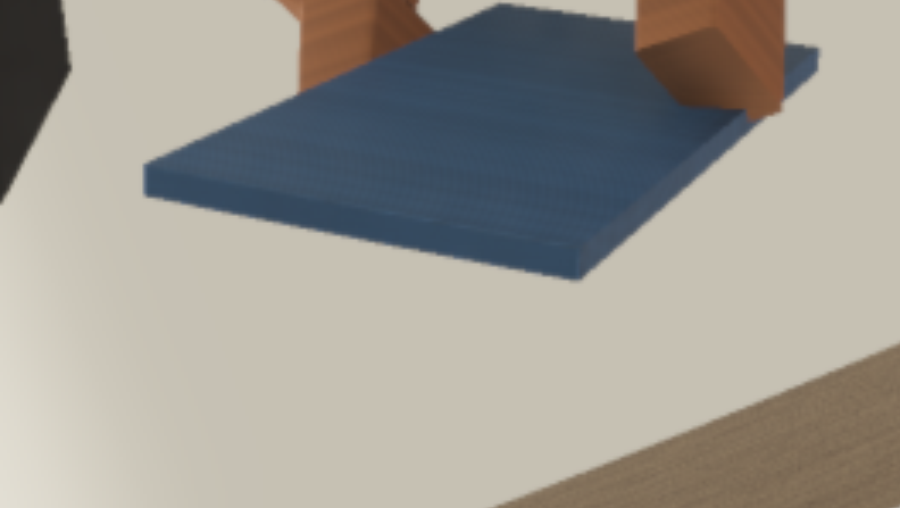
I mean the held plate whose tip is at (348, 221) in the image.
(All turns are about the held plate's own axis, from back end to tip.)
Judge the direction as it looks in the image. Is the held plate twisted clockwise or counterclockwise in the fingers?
Clockwise
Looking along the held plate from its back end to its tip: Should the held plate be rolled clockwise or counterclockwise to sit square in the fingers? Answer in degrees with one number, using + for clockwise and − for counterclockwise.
+24.9
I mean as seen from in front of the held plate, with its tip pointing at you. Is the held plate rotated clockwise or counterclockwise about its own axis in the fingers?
Clockwise
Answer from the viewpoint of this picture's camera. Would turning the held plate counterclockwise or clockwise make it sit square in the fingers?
Counterclockwise
